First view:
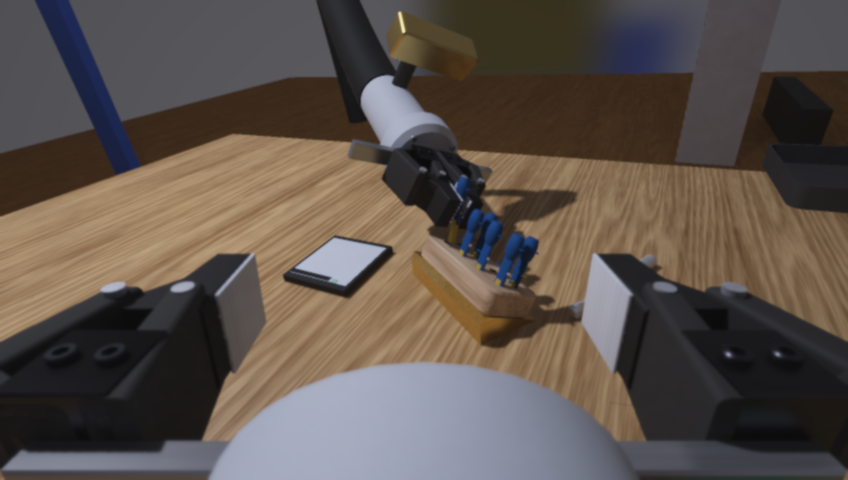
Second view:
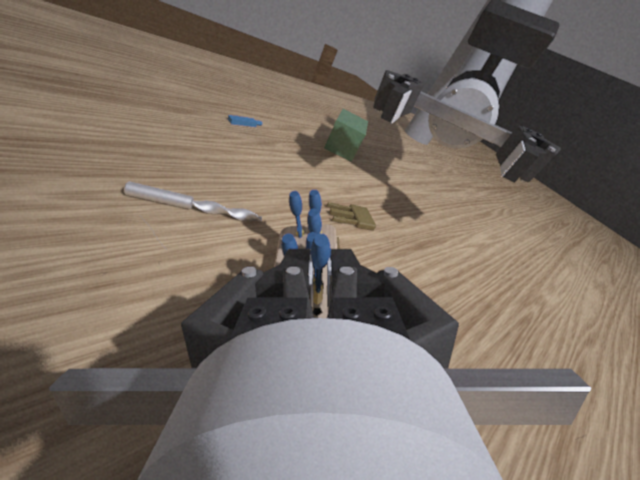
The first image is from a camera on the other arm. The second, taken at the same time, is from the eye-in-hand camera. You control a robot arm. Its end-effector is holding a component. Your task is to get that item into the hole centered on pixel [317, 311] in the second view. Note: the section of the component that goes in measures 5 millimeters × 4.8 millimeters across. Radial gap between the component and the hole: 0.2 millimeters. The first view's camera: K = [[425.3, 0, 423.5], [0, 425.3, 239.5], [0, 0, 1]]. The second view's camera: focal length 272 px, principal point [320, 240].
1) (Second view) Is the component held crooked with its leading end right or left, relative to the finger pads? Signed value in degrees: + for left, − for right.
2.5
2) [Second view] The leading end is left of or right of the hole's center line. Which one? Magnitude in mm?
0.6 mm right
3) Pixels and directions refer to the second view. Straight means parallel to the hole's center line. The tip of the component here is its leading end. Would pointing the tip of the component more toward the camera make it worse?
No
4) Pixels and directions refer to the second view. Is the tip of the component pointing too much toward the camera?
No
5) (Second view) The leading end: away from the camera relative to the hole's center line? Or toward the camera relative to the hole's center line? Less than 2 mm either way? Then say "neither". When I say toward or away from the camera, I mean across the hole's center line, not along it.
away
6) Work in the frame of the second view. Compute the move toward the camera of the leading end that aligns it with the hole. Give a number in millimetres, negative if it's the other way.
4.4
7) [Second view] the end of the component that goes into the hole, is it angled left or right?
left
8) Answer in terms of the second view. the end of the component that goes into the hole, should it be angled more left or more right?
right
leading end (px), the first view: [451, 242]
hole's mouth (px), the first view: [446, 242]
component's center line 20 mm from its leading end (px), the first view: [457, 213]
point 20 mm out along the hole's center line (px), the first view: [457, 215]
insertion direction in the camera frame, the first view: [-0.33, 0.91, 0.27]
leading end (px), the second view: [317, 301]
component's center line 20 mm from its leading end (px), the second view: [318, 277]
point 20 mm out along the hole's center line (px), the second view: [313, 284]
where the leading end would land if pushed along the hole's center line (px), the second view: [317, 303]
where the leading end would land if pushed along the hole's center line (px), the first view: [450, 245]
